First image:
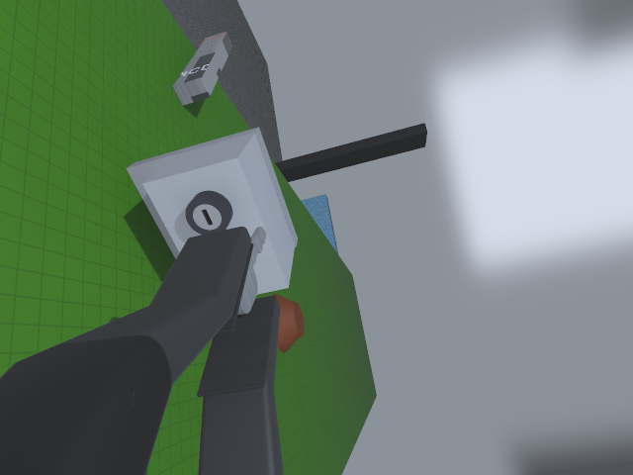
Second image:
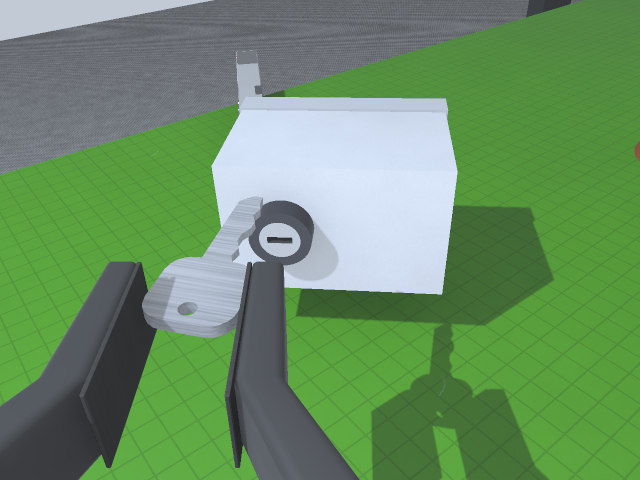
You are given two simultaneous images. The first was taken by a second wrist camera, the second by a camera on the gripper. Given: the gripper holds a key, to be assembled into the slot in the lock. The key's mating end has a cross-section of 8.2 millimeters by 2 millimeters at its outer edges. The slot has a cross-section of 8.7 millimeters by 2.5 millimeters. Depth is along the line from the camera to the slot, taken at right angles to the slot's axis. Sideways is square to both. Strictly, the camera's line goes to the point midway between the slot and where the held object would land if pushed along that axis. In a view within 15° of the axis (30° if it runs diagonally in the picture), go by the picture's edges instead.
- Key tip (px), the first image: (263, 233)
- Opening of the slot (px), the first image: (207, 217)
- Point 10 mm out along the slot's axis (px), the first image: (201, 226)
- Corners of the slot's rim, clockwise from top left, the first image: (201, 210), (205, 209), (213, 224), (208, 225)
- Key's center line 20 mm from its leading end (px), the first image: (252, 253)
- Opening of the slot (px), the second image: (279, 240)
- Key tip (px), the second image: (258, 200)
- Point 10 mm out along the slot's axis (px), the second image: (274, 258)
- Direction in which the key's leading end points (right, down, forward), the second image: [0.23, -0.57, 0.79]
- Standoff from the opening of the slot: 29.6 mm
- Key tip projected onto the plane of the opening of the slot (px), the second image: (276, 149)
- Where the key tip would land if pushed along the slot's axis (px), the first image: (272, 204)
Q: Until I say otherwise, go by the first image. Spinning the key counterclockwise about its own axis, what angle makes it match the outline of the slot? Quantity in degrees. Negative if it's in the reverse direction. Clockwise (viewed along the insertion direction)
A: 2
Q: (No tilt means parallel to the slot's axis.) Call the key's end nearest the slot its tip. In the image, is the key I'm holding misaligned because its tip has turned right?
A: Yes
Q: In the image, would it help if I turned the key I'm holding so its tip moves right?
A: No
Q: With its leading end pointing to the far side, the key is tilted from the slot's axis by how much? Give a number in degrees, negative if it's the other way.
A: 5
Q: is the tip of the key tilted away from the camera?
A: yes
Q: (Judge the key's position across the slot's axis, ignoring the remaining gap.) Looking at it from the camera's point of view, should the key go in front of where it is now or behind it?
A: behind
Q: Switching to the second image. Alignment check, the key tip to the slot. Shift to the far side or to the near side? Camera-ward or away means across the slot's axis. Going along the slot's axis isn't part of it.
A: Far side
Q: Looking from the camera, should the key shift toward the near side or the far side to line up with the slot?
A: Far side
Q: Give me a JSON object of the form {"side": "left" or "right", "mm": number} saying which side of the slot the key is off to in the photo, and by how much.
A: {"side": "left", "mm": 9.5}
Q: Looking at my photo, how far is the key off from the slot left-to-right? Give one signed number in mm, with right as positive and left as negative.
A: -9.5 mm
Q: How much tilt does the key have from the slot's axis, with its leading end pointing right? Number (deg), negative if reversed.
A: 7
